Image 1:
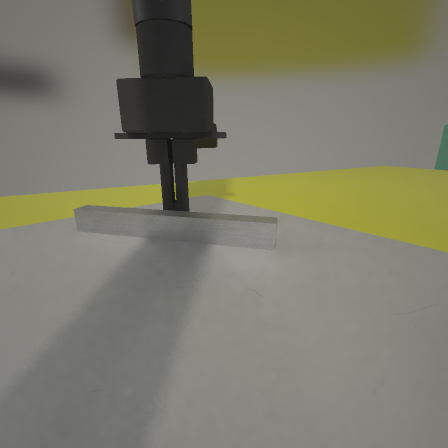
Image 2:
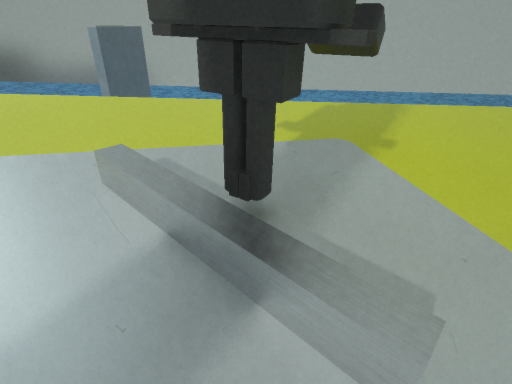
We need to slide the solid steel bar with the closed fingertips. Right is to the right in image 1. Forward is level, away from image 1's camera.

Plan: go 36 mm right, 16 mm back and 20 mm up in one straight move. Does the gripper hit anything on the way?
No
